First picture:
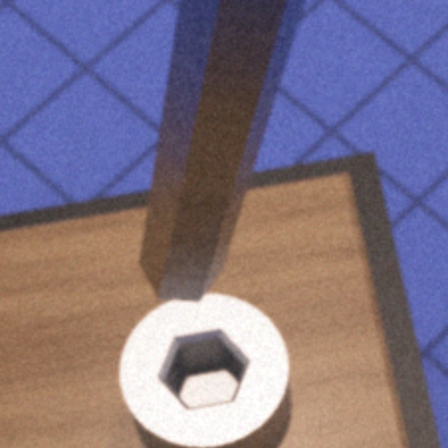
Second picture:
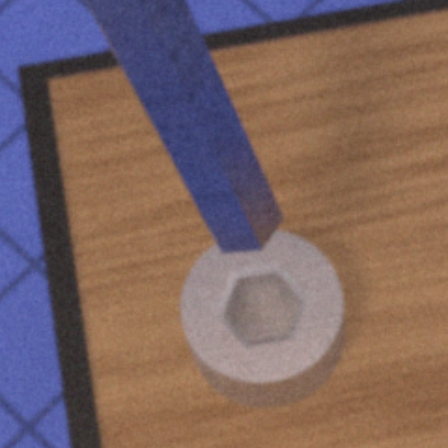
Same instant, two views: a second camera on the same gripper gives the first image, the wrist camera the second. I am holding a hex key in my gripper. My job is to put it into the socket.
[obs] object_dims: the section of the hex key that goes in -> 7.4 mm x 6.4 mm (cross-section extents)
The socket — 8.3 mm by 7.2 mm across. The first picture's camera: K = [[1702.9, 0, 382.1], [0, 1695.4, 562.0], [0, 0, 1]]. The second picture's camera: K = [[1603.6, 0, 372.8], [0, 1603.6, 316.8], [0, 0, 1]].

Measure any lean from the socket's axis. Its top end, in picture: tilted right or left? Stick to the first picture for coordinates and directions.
right
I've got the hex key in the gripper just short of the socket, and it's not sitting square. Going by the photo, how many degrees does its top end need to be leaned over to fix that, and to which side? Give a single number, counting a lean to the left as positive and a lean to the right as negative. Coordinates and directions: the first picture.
8.2°
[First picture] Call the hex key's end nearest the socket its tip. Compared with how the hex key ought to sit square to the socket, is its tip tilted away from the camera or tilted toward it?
Away from the camera
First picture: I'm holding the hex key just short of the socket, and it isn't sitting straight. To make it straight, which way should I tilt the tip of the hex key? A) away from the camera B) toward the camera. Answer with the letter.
B
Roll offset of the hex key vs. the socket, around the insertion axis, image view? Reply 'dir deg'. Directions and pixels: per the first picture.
cw 11.1
